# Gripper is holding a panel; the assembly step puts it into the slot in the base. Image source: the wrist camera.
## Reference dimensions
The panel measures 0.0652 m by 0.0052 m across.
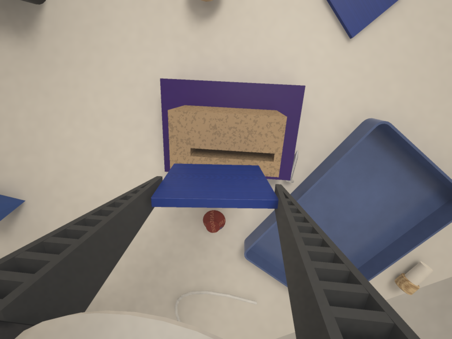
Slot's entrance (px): (231, 154)
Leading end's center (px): (216, 167)
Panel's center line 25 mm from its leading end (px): (216, 178)
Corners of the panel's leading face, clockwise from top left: (174, 163), (258, 165), (258, 171), (174, 169)
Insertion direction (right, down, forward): [0.07, -0.34, 0.94]
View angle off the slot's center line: 16°
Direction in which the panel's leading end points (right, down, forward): [-0.03, -0.31, 0.95]

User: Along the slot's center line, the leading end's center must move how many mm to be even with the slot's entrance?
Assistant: Hard to tell at this size: about 5 to 24 mm. A closer look would settle it.
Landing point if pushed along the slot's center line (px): (217, 164)

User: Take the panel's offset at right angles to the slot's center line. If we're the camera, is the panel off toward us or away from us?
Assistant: away from us

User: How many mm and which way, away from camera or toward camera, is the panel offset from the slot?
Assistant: 10.5 mm away from the camera.

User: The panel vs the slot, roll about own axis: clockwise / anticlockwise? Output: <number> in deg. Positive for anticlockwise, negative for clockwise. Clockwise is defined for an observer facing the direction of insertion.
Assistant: 1

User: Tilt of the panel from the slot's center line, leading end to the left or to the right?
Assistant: Left

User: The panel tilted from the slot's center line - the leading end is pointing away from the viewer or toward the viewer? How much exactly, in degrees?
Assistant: 3° away

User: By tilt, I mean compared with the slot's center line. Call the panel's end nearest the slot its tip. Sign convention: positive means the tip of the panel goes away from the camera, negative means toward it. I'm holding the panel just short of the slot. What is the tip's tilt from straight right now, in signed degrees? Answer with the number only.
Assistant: 3
